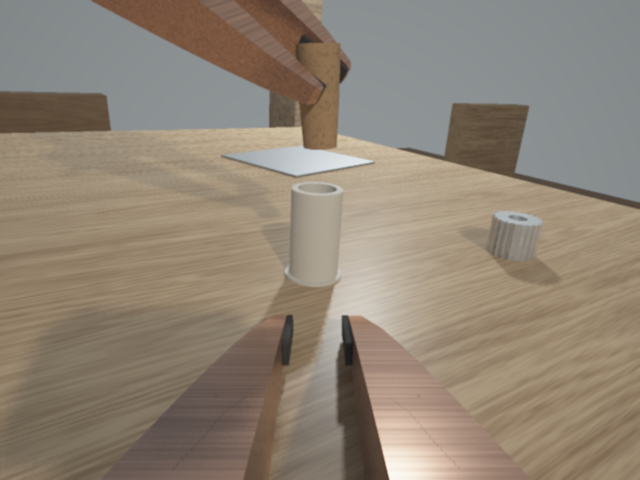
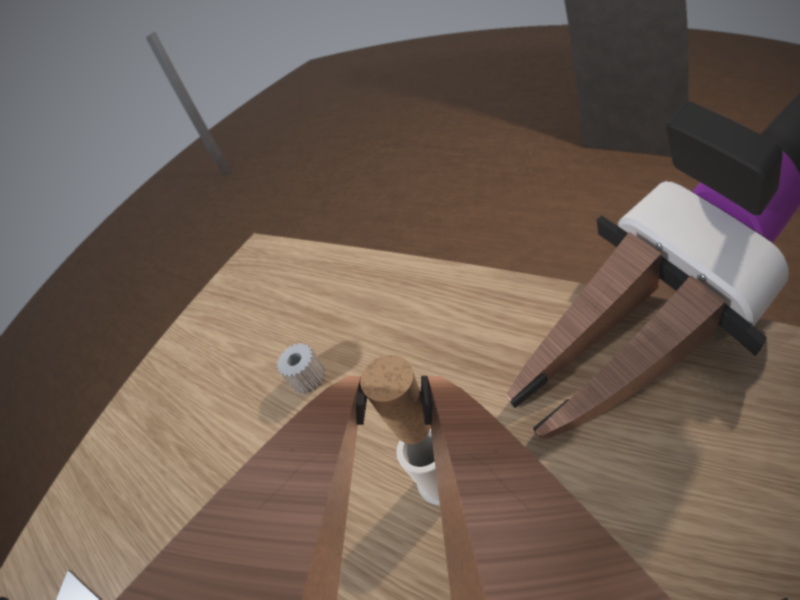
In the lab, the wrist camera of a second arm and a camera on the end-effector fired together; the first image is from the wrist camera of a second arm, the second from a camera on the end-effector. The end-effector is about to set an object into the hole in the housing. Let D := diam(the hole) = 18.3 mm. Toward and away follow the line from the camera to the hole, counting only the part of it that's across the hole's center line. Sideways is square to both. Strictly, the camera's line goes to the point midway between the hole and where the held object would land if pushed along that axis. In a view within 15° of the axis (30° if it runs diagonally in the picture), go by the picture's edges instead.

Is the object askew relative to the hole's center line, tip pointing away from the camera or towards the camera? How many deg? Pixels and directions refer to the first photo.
away, 2 deg

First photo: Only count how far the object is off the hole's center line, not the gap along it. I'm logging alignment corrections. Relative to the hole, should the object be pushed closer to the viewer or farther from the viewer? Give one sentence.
It should be pushed farther from the viewer.

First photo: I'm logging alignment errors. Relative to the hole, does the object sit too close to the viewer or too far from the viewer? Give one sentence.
It sits too close to the viewer.

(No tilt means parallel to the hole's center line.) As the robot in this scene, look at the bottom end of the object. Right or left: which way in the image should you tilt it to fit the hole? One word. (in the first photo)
left

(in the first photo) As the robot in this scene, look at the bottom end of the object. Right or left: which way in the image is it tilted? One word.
right

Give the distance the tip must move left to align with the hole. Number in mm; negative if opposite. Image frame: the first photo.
0

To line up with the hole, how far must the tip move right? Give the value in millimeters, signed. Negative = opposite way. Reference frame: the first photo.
0
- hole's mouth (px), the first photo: x=317, y=188
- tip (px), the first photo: x=320, y=146
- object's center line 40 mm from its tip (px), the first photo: x=317, y=48
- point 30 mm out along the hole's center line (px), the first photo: x=320, y=121
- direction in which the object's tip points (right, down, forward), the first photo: [0.02, 0.92, 0.40]
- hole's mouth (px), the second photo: x=422, y=448
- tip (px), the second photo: x=412, y=427
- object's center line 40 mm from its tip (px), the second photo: x=387, y=380
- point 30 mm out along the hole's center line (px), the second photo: x=402, y=418
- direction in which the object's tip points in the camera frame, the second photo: [0.23, 0.64, 0.73]
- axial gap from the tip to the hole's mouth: 19 mm
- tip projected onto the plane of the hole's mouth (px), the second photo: x=424, y=446
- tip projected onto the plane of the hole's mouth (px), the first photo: x=317, y=188

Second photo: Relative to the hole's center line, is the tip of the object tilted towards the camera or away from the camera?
away

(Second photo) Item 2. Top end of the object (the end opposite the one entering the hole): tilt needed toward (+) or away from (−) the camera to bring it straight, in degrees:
-4°
